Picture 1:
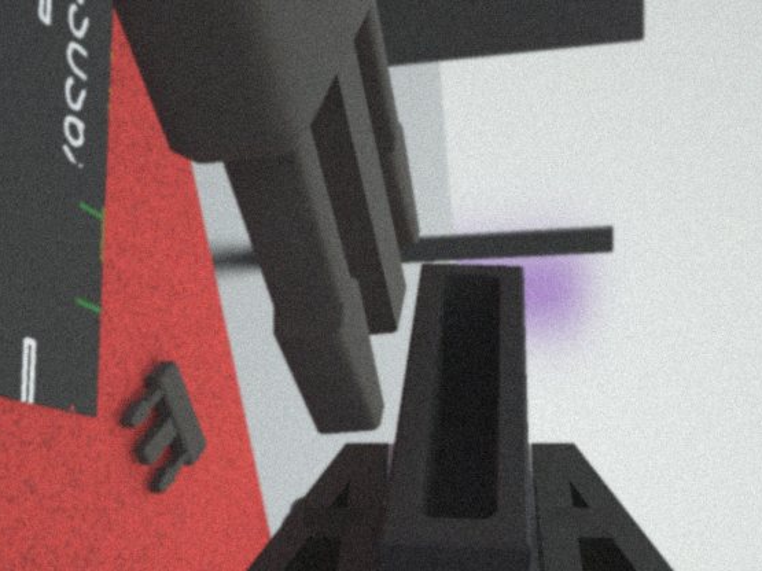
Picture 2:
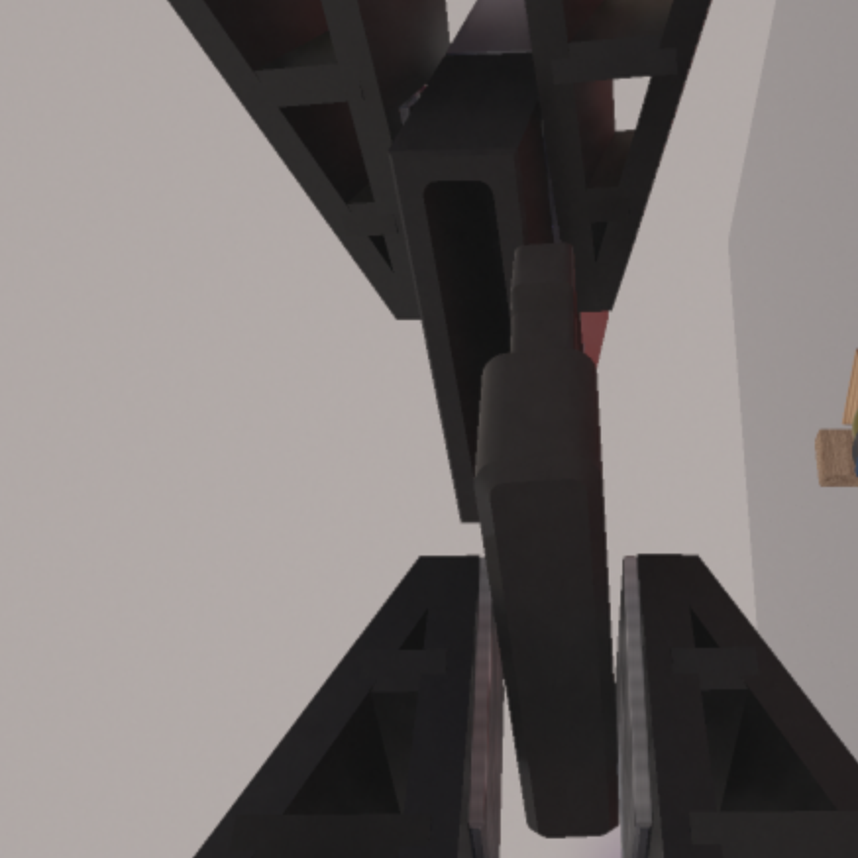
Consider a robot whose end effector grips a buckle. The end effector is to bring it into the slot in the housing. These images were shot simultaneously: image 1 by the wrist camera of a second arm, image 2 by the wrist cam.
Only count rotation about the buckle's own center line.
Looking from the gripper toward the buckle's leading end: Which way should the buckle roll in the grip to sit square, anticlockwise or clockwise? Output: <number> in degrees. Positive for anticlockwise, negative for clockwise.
-4
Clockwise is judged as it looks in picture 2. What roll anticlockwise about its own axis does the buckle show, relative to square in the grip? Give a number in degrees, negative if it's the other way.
4
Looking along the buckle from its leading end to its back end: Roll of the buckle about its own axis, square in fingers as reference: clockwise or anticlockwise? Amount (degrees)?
clockwise, 4°
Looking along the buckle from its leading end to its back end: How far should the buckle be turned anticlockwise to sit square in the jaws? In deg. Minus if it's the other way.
4
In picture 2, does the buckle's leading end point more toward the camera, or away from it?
away
